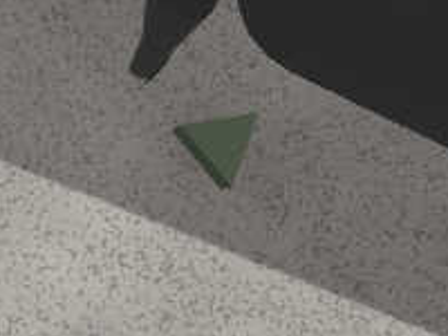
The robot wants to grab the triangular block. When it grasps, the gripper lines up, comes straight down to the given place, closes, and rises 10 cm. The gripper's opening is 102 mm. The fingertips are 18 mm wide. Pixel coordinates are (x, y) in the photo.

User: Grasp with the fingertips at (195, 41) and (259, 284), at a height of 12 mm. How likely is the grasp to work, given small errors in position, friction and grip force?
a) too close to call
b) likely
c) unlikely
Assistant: a
